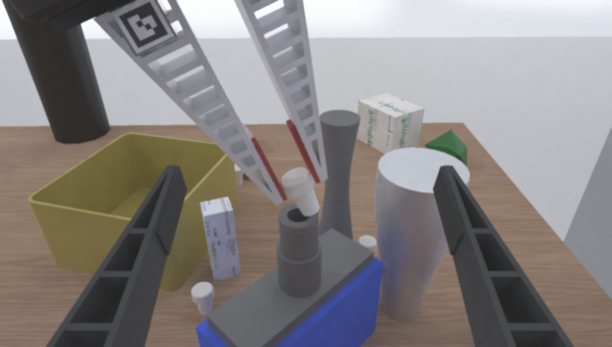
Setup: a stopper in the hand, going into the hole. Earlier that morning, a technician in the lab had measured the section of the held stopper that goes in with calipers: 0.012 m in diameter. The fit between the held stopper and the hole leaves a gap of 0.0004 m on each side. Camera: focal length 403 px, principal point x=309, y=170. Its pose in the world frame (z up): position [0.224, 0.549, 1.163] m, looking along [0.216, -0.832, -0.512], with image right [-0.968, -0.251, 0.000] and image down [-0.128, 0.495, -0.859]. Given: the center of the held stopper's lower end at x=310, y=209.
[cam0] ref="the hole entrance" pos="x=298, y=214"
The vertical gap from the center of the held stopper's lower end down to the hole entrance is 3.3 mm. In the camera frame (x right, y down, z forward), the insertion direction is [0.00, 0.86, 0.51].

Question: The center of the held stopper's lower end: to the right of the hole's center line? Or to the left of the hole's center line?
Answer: right
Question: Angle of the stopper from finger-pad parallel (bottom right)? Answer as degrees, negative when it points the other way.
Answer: 0.0
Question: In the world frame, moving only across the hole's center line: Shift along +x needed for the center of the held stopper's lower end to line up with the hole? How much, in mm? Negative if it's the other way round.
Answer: 6
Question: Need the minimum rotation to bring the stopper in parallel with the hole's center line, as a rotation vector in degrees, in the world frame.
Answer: [7, -20, 0]
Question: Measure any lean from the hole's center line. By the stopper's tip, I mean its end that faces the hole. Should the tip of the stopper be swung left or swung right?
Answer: It should be swung left.
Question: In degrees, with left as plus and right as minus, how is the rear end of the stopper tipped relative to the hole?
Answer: +21.3°
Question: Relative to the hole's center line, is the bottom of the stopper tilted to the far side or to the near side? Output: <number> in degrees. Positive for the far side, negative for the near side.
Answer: 1.8
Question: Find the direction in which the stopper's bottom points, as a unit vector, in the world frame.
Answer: [-0.34, -0.12, -0.93]
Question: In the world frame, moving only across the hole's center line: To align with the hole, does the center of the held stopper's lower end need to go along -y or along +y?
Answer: +y
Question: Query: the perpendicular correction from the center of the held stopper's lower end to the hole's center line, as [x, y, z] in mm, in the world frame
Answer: [6.5, 1.8, 0.0]
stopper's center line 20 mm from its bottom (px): x=296, y=181
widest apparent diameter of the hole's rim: 23 px
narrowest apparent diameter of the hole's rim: 14 px
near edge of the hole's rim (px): x=298, y=222
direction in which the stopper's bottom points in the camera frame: [0.36, 0.78, 0.51]
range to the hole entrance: 22.1 cm
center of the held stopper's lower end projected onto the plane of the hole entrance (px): x=310, y=214
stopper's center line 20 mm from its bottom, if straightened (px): x=310, y=178
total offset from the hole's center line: 7 mm
